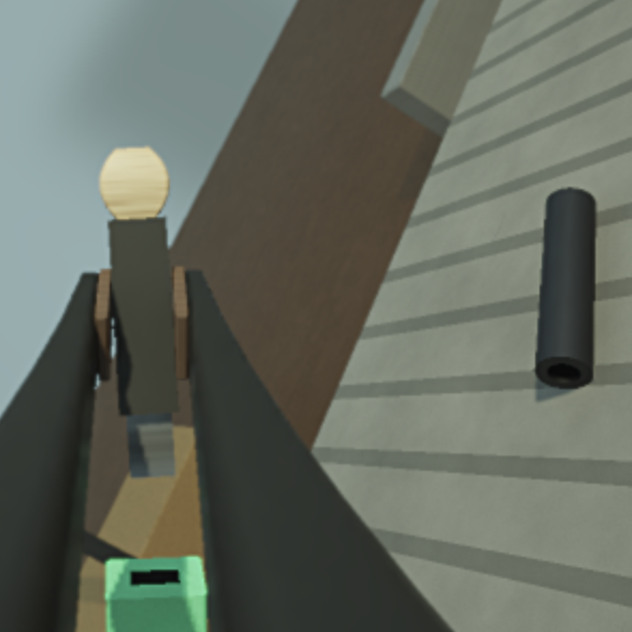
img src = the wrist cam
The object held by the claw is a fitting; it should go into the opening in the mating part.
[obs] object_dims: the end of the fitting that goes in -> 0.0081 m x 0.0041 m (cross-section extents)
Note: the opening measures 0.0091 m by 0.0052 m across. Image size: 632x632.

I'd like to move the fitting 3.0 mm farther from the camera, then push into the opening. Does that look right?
Not yet. Swing the fitting's back end 2.5° right and 14.7° closer to the camera, pivoting on its tip. Then make that move, and slide it straight in.
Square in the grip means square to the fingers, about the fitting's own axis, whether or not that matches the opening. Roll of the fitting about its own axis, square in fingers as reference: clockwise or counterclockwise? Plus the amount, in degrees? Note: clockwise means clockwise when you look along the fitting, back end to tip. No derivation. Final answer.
counterclockwise, 1.0°
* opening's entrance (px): (154, 577)
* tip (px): (152, 475)
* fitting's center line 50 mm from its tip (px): (135, 196)
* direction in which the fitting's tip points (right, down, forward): [0.07, 0.99, -0.11]
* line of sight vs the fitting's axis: 81.2°
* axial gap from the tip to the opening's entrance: 21.0 mm
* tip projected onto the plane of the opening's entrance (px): (154, 585)
